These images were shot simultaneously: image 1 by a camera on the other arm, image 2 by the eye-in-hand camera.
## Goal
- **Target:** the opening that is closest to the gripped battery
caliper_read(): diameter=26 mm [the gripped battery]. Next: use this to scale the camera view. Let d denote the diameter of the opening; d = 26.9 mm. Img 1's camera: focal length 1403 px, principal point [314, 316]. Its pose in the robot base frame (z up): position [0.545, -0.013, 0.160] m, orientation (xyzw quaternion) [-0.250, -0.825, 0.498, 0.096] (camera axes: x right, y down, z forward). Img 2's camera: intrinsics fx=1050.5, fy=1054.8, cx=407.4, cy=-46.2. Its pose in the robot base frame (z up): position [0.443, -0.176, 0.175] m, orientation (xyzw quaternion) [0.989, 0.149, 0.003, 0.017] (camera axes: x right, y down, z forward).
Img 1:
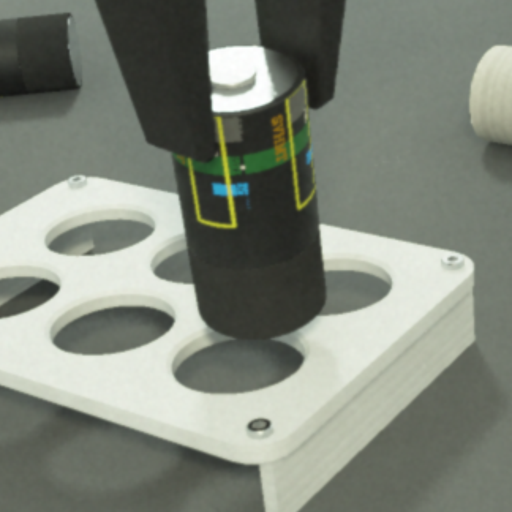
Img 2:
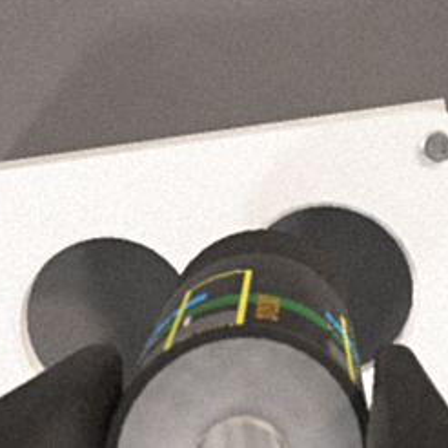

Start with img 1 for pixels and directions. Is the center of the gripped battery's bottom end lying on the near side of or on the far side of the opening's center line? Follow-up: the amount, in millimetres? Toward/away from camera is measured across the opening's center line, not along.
Far side, 6.5 mm
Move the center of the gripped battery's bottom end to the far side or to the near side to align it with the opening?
Near side
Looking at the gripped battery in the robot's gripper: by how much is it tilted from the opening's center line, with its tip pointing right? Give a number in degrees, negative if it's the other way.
1
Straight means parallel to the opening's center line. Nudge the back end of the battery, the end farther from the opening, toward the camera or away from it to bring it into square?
Away from it
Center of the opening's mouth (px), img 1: [237, 355]
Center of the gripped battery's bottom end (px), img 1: [262, 300]
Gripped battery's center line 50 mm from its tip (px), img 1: [232, 77]
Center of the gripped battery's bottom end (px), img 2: [257, 321]
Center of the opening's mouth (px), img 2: [324, 296]
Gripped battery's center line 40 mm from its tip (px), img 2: [245, 425]
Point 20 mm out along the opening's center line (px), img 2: [312, 350]
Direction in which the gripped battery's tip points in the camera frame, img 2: [-0.11, 0.07, 0.99]
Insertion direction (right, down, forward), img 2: [0.00, -0.03, 1.00]
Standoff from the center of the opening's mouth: 8.1 mm
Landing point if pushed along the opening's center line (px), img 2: [265, 300]
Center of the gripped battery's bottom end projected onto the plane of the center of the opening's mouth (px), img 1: [266, 335]
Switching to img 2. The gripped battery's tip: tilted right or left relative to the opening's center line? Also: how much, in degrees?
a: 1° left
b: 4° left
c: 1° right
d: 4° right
b
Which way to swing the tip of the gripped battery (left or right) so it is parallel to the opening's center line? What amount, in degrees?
Right, 4°
